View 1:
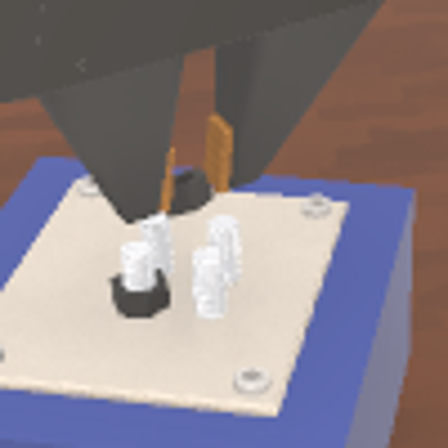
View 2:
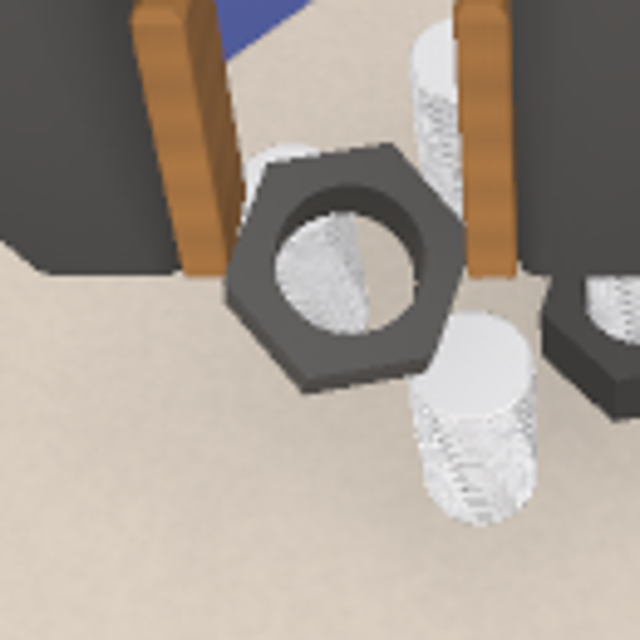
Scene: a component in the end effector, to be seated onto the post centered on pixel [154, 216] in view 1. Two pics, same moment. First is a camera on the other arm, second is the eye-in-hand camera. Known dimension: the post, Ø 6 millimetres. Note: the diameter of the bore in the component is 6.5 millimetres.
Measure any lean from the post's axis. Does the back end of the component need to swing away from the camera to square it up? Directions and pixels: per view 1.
No
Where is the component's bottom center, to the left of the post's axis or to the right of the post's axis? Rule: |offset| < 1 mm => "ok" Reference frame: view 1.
right
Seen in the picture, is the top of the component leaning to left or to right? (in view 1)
left
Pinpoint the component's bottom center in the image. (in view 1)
(188, 205)
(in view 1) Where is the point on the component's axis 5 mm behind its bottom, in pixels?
(179, 181)
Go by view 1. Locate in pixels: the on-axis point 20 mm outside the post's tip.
(147, 121)
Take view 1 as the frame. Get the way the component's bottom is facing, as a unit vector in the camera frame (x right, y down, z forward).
[0.32, 0.87, 0.38]
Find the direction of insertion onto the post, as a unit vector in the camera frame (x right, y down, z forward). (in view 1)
[-0.01, 0.85, 0.53]
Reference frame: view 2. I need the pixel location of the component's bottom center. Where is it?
(343, 283)
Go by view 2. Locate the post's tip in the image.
(470, 363)
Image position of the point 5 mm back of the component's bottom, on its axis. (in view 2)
(350, 258)
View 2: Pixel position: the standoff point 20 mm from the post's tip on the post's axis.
(445, 100)
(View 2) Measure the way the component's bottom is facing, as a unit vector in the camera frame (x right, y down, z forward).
[-0.17, 0.26, 0.95]
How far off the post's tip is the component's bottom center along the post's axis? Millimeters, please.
1.9 mm
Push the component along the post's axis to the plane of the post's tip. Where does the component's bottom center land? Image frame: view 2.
(348, 304)
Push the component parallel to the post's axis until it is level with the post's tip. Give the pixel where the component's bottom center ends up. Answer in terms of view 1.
(189, 214)
